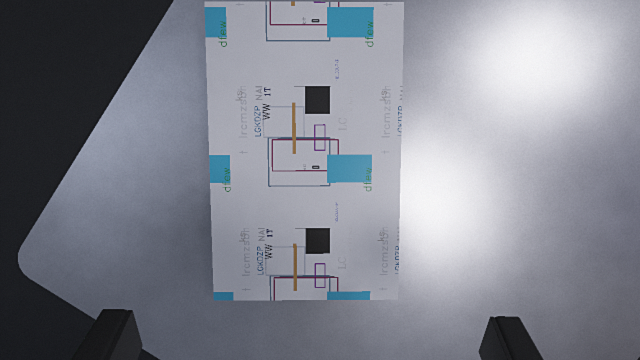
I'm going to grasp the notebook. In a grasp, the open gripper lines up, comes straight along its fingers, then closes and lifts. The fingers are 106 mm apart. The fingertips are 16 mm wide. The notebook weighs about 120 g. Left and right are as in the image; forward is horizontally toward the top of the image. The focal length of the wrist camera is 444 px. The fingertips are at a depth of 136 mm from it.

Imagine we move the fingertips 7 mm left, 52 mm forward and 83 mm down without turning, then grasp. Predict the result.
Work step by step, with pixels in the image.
Open fingertips: (186, 145) and (408, 151)
Their height above the table: 9 mm
Way in: clear.
The fingers overlap it by 7 mm from their tips.
Width at the pads: 90 mm
Once gripped, the pads press on it head-on.
Weight: about 120 g
Center of mass: (305, 156)
The pads can hold that.
Answer: It's held firmly, and lifts cleanly.
